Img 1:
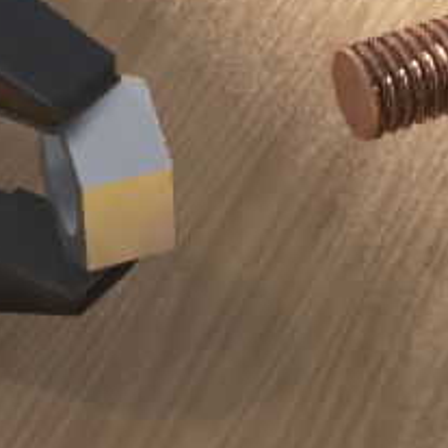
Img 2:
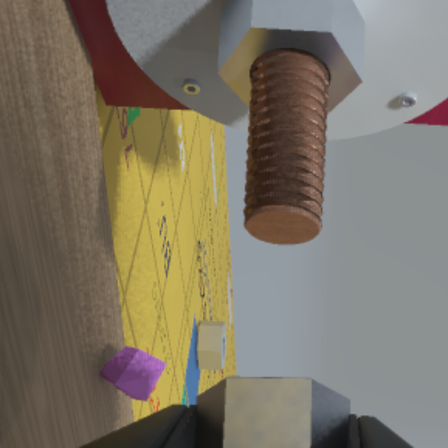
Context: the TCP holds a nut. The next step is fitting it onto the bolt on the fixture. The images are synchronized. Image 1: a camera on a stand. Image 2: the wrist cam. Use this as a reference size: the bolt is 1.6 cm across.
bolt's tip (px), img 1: [351, 94]
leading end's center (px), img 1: [148, 158]
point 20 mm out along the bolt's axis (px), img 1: [234, 131]
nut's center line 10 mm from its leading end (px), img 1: [84, 175]
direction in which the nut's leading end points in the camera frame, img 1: [0.89, -0.19, 0.41]
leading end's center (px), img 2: [273, 396]
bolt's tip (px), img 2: [282, 228]
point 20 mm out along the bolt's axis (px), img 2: [277, 326]
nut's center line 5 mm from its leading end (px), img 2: [272, 421]
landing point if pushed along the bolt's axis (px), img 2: [281, 228]
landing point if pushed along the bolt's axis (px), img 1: [351, 95]

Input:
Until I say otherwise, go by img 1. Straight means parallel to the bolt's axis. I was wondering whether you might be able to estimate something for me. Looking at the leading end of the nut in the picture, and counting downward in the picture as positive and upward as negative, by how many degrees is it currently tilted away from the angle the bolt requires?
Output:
+3°

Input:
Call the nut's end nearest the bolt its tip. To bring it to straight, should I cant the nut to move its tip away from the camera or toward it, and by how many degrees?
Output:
Tip away from the camera, 2°

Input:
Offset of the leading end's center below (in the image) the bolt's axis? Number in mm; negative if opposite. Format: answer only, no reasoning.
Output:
0.1

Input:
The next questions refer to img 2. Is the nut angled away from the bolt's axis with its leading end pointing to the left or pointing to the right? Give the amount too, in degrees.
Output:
left, 1 degree

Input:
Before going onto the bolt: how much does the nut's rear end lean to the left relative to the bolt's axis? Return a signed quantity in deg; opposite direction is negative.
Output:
-1
